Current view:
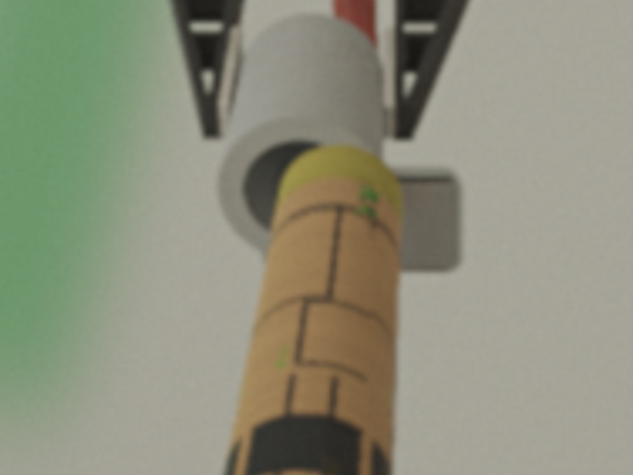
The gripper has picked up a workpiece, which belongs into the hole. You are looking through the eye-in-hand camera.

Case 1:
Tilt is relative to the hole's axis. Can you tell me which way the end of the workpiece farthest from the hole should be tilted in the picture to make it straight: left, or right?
Right

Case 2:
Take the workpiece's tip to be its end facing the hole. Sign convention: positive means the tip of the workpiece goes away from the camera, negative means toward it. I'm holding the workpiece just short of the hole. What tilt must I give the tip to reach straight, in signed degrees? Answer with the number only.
-2

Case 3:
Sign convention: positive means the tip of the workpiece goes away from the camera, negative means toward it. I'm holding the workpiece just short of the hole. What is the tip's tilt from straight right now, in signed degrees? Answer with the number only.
2

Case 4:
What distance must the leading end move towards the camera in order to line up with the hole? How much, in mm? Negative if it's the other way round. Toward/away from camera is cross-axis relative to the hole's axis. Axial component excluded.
-8.2

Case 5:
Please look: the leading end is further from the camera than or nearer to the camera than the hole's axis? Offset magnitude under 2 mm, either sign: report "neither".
Nearer

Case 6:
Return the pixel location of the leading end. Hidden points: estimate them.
(341, 196)

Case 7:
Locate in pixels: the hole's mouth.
(300, 191)

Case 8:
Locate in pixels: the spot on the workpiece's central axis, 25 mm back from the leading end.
(331, 282)

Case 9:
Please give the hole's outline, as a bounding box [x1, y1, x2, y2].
[242, 140, 358, 240]

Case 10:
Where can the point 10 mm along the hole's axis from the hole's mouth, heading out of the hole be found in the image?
(297, 222)

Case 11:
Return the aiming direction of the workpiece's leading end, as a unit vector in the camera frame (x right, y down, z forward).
[0.03, -0.45, 0.89]

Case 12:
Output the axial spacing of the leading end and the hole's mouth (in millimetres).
14.5

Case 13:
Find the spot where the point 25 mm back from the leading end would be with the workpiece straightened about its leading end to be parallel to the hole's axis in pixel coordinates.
(336, 288)

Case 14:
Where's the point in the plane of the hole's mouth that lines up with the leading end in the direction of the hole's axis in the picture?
(343, 151)
